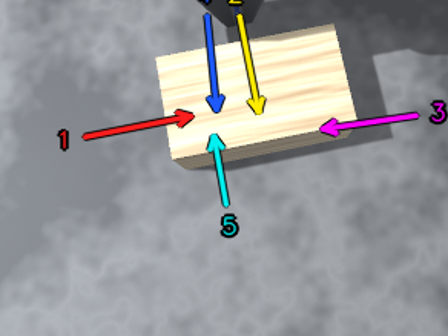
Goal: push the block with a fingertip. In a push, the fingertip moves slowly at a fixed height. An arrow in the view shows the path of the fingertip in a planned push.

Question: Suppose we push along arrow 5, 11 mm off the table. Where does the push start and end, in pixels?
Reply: From (226, 204) to (214, 136)

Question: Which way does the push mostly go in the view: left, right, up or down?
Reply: up

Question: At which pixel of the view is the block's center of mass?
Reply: (256, 99)

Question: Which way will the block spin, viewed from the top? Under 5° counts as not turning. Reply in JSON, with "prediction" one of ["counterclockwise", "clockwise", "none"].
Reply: {"prediction": "clockwise"}
